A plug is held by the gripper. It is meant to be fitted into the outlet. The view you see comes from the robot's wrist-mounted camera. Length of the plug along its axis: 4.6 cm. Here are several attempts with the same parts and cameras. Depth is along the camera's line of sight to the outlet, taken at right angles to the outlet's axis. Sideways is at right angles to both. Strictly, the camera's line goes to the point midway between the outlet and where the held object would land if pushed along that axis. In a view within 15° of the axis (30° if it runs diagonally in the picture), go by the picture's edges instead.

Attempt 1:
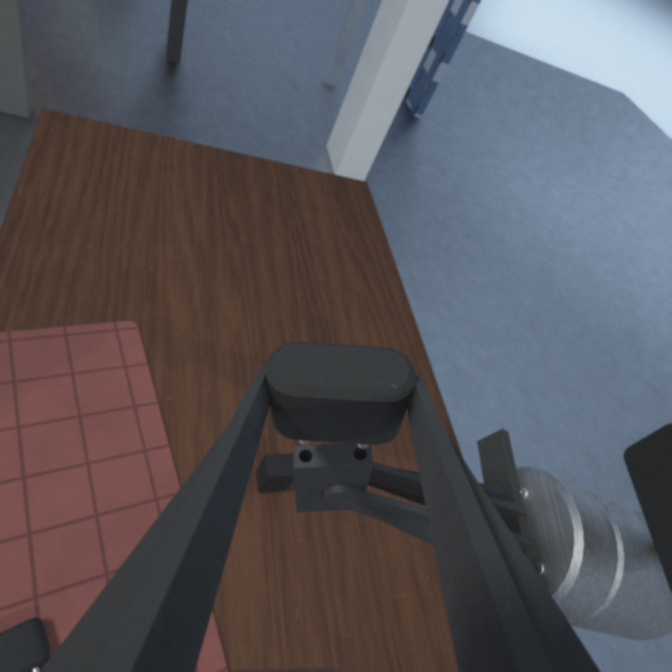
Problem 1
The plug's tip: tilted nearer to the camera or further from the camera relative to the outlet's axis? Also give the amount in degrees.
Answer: 0°
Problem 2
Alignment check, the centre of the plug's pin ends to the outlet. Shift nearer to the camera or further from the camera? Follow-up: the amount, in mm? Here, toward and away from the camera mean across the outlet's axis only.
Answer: 0.1 mm nearer
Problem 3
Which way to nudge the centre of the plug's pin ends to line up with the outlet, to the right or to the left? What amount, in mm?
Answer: 0.1 mm right
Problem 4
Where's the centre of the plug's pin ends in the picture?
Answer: (334, 441)
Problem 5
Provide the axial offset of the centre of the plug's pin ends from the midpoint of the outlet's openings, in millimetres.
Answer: 11.2

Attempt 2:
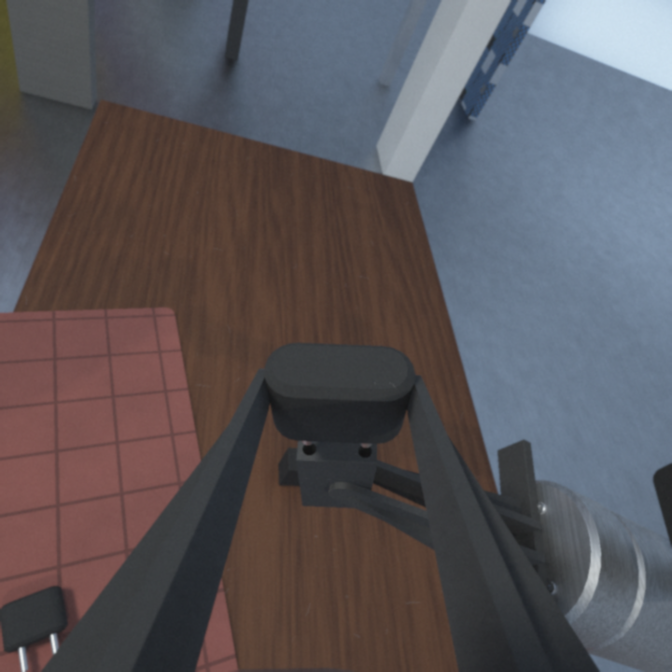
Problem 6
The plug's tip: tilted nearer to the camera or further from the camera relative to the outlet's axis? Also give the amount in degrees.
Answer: 0°
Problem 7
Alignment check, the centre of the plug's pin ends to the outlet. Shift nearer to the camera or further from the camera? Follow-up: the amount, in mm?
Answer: 0.0 mm
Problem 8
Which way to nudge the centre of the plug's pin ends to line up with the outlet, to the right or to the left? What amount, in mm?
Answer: 0.2 mm right
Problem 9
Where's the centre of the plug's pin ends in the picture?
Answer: (336, 440)
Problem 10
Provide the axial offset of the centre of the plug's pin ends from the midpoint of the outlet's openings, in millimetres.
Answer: 7.5

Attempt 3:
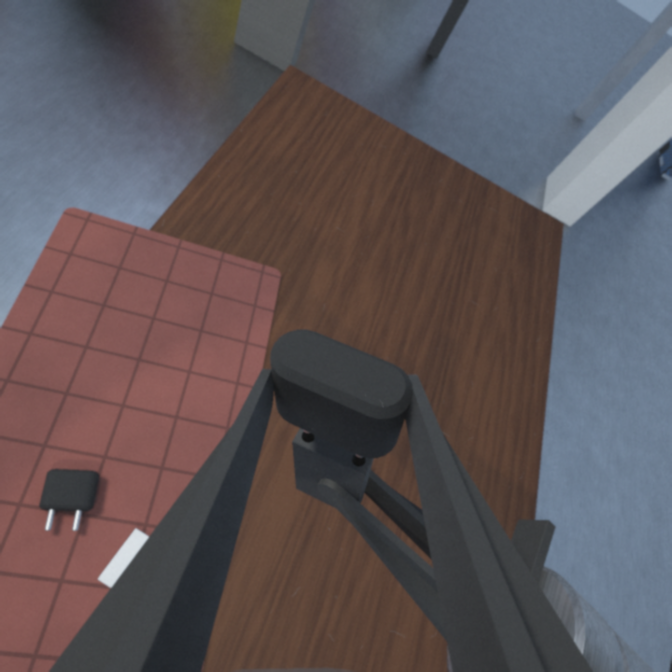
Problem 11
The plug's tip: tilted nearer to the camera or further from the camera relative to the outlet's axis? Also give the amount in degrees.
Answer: 0°
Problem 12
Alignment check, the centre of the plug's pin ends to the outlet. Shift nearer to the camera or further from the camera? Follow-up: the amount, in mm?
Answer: 0.1 mm nearer
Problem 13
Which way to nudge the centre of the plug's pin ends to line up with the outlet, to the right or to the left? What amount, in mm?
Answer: 0.1 mm left
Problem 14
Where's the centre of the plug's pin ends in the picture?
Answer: (334, 439)
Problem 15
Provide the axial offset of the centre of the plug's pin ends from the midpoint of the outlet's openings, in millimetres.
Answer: 6.6

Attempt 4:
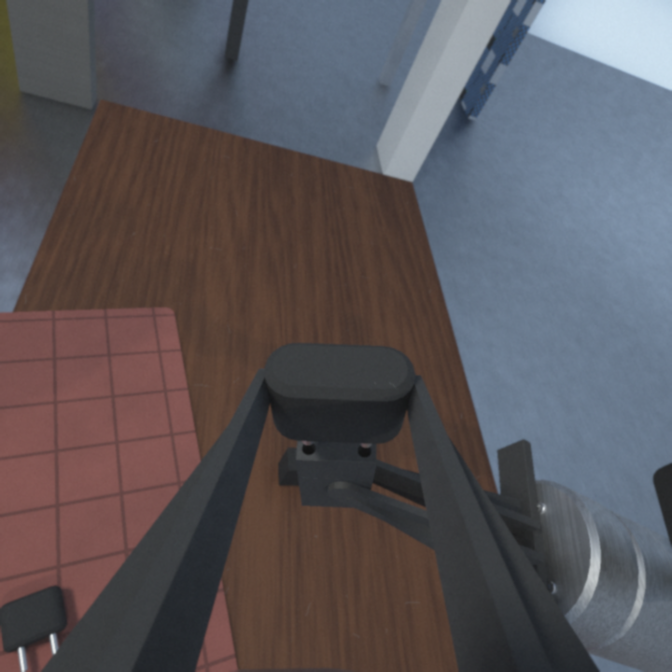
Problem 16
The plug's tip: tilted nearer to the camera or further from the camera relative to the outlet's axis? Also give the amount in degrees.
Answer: 0°
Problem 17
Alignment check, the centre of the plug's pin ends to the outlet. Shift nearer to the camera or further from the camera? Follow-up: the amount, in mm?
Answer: 0.0 mm
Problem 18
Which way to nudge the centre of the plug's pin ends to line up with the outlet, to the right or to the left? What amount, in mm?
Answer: 0.0 mm
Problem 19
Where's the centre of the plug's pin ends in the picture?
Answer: (337, 440)
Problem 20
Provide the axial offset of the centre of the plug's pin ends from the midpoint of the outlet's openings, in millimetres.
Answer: 7.2

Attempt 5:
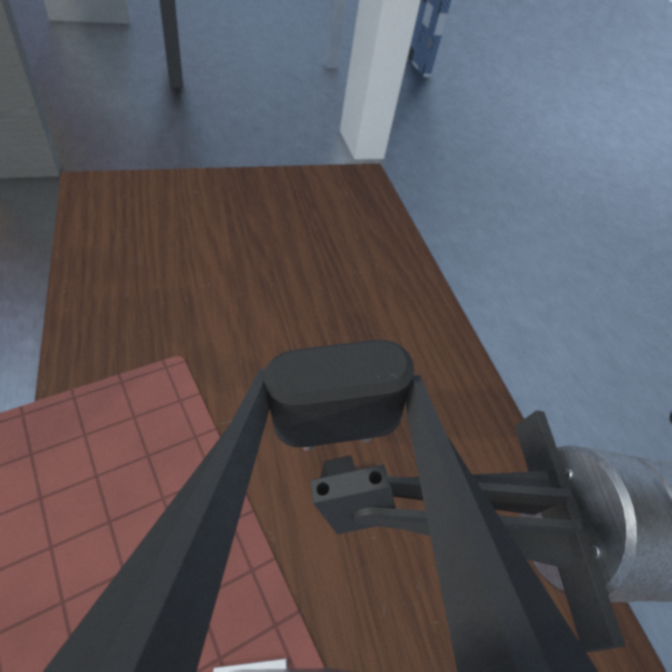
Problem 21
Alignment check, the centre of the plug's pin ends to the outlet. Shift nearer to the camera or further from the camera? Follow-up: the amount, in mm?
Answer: 7.7 mm nearer
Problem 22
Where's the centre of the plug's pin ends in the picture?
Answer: (337, 440)
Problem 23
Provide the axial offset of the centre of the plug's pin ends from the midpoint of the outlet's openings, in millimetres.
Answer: 19.7

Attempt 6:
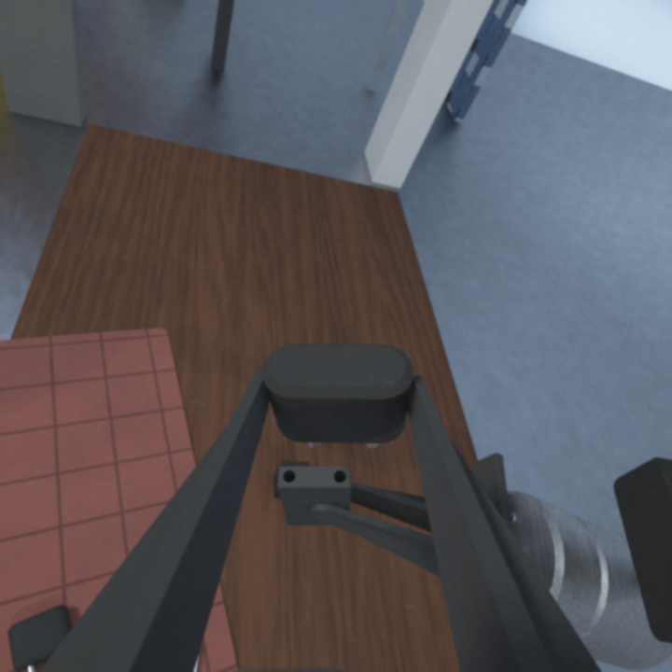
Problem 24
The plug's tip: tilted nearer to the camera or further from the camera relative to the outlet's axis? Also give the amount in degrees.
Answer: 1° nearer
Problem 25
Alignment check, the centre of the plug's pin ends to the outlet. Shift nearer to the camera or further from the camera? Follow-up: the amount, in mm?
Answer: 0.2 mm nearer
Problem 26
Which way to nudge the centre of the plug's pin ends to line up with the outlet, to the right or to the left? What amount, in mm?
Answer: 10.4 mm left
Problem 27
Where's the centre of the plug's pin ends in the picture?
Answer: (342, 442)
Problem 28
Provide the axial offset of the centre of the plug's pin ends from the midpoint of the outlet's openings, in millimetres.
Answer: 29.0

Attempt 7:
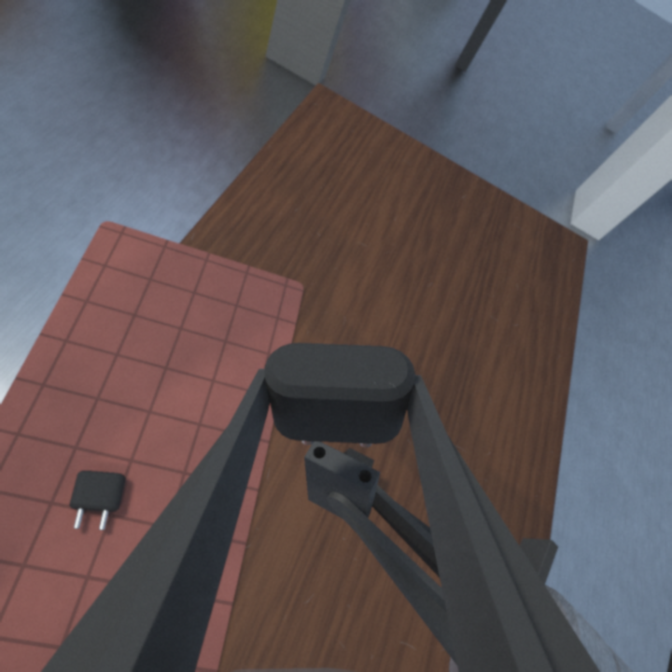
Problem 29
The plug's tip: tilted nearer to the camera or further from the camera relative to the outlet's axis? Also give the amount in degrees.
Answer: 0°
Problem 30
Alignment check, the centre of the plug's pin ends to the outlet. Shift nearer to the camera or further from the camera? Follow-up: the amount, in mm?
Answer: 0.9 mm further
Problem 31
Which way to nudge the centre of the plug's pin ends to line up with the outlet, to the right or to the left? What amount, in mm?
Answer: 2.1 mm right
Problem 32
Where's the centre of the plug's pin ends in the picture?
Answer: (337, 440)
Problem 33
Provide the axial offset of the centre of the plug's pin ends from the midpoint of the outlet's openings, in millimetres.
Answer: 22.3

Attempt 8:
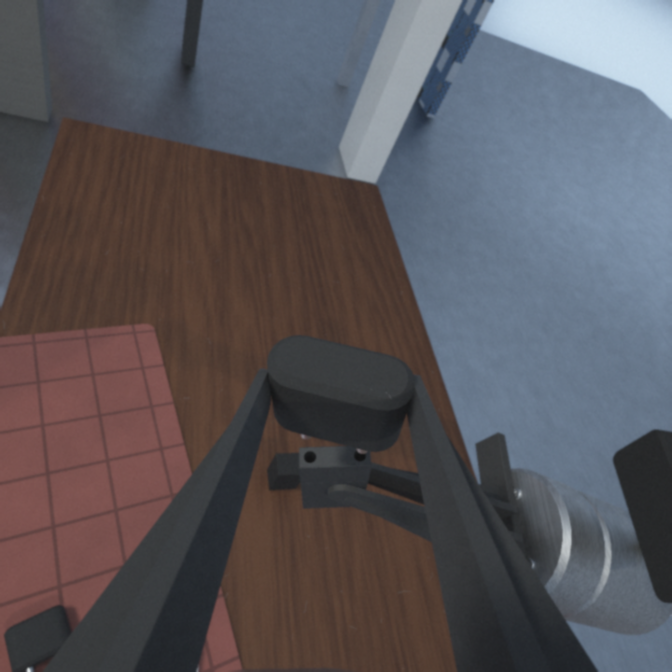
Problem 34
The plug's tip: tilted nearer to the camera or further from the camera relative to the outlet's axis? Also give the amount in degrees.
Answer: 0°
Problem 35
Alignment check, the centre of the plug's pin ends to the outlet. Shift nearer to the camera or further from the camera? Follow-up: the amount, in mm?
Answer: 5.8 mm further
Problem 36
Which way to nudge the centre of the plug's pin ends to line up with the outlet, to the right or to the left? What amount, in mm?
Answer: 0.5 mm right
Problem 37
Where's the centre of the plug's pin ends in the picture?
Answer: (334, 440)
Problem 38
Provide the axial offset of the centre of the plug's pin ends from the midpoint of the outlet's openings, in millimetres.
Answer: 27.1
